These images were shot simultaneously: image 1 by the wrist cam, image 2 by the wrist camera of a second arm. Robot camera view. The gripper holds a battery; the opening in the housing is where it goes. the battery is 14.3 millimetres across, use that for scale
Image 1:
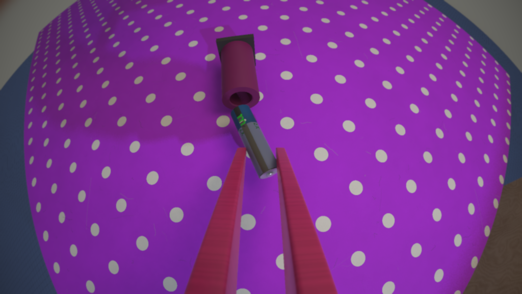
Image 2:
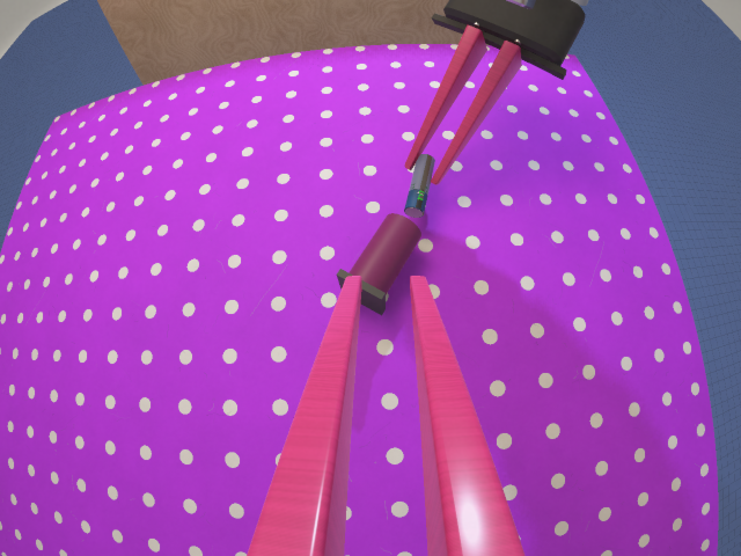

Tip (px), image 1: (240, 111)
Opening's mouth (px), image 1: (241, 99)
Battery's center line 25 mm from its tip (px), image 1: (253, 139)
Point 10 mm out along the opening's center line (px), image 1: (242, 110)
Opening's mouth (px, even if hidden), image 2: (403, 226)
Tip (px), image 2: (413, 212)
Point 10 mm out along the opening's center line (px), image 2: (410, 216)
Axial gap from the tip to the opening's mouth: 12.3 mm
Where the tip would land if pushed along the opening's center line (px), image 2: (405, 225)
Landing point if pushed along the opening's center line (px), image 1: (238, 97)

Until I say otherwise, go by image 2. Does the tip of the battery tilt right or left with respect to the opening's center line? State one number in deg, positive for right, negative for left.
+16

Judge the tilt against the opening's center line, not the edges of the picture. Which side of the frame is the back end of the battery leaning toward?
Left

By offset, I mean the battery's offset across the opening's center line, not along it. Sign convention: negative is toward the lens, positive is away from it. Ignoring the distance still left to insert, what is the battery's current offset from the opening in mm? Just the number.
-3.0

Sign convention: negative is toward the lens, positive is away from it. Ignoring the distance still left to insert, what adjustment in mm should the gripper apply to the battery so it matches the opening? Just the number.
3.0

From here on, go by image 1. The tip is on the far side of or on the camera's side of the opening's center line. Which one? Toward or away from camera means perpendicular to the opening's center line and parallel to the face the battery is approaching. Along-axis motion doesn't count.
Camera's side

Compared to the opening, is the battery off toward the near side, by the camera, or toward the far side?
Toward the near side, 2.7 mm.
